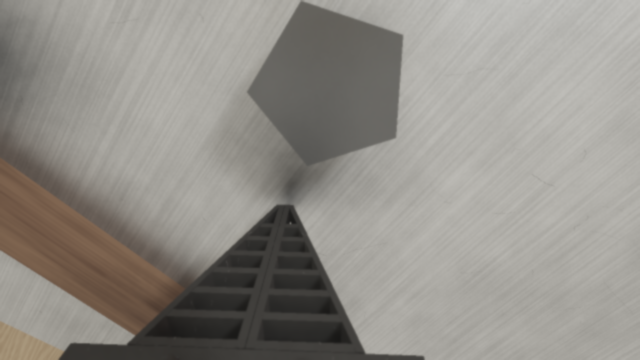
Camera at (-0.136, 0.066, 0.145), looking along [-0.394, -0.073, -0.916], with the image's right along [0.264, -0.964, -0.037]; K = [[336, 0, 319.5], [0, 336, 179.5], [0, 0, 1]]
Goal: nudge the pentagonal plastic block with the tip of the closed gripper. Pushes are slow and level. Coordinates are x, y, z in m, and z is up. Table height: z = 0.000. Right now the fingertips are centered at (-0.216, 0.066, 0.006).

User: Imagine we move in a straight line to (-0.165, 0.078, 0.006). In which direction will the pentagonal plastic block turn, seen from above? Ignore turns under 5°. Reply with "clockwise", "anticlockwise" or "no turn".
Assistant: clockwise
